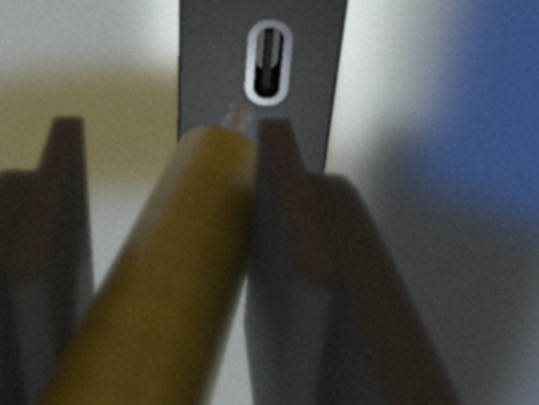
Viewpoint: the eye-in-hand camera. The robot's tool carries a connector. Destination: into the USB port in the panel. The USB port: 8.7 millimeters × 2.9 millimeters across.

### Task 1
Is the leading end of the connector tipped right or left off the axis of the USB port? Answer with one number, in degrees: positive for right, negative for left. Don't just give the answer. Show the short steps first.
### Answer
Leading end at x=238, y=138
20 mm back along its center line: x=171, y=306
If it were straight, that would be at x=228, y=318
The difference has a component of 58.3 px left
At about 15.36 px/mm, that's 58.3 / 15.36 = 3.8 mm
Its back end leans asin(3.8 / 20) = 11° that way, so its leading end points right
So: 11

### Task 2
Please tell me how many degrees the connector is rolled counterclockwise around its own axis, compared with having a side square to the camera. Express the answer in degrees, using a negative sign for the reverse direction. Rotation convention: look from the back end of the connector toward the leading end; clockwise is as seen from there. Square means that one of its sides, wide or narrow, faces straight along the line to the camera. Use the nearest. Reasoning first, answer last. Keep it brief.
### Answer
Across its leading end, its midline runs from x=225, y=134 to x=251, y=141
Square to the camera, that would run from x=226, y=132 to x=250, y=143
So it's rolled about 11° counterclockwise
So: 11

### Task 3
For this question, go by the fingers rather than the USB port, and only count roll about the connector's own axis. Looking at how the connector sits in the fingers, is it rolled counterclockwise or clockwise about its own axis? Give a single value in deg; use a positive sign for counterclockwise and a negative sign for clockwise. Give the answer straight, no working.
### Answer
-3

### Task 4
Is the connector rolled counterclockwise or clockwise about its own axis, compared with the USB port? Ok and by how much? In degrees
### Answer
3° clockwise

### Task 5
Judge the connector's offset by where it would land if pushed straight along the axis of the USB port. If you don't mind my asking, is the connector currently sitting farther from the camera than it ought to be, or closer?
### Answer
farther

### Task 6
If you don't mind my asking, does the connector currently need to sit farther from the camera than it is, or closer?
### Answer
closer
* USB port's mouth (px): x=268, y=63
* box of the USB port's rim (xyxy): [253, 27, 284, 98]
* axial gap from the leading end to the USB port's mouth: 9.9 mm
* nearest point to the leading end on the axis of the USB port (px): x=269, y=114
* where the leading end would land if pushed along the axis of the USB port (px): x=241, y=85
